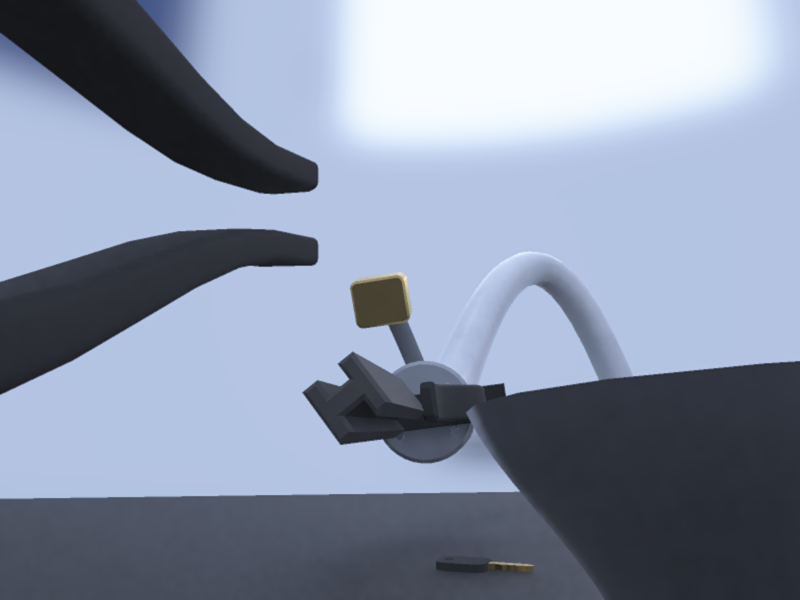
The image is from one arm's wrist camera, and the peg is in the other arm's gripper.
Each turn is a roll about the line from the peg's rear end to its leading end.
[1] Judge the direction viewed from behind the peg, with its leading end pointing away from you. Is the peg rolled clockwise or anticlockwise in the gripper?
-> Clockwise
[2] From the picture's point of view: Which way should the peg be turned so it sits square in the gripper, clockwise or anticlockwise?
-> Clockwise
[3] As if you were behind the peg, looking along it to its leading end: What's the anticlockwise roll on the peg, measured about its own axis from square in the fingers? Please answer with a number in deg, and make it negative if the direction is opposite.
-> -31
